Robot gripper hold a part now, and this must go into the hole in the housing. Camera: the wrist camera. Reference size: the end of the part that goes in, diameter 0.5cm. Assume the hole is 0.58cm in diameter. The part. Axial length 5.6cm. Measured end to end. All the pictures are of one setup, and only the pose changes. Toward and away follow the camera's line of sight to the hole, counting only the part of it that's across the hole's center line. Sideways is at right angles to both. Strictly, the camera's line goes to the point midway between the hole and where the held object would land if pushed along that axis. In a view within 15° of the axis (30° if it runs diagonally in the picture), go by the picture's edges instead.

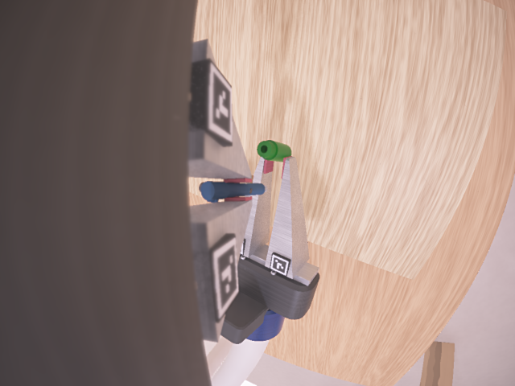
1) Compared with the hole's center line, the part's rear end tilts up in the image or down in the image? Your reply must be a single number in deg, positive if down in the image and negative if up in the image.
-1
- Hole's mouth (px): [264, 149]
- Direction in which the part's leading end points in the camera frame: [0.53, -0.03, 0.85]

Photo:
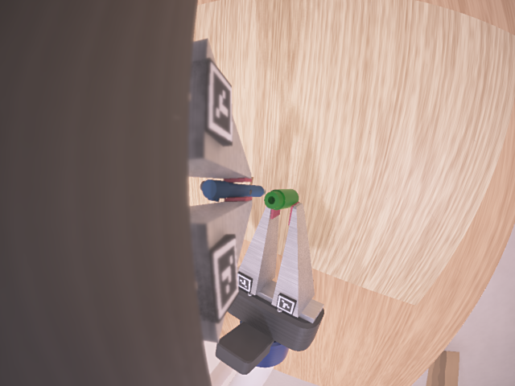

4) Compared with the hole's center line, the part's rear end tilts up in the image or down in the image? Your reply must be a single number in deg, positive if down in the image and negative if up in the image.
-2
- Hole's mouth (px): [271, 200]
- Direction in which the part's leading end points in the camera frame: [0.49, 0.02, 0.87]

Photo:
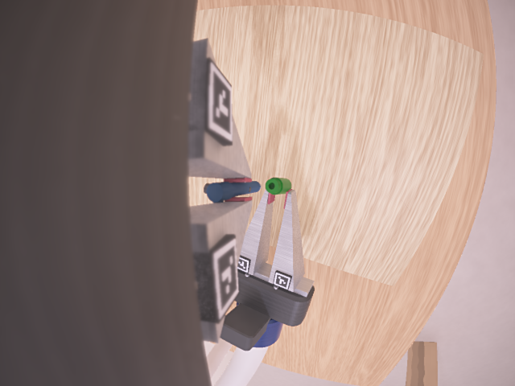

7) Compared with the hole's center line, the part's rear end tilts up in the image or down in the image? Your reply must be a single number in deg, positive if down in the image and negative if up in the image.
3
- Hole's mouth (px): [271, 186]
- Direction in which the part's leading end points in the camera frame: [0.38, -0.08, 0.92]

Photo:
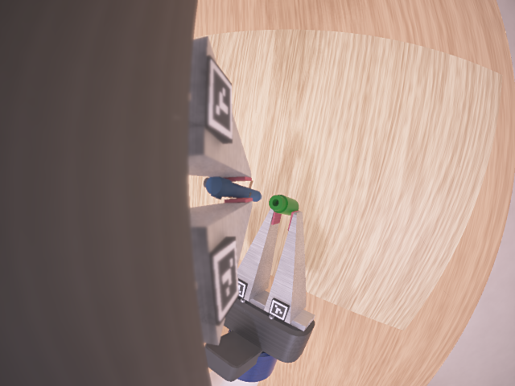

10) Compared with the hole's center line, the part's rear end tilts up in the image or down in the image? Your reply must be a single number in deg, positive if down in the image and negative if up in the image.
1
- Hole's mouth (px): [275, 202]
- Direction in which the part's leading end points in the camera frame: [0.40, 0.12, 0.91]

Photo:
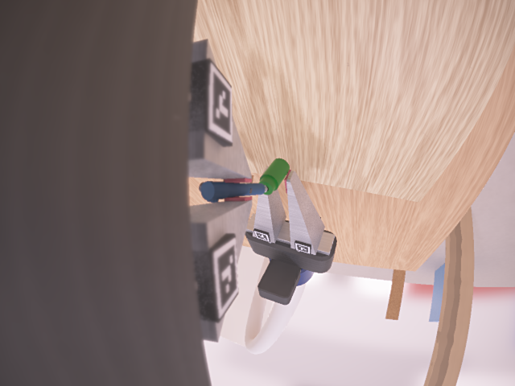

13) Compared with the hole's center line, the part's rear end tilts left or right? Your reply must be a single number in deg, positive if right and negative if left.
-24
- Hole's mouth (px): [265, 188]
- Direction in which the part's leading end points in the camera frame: [0.53, -0.03, 0.85]
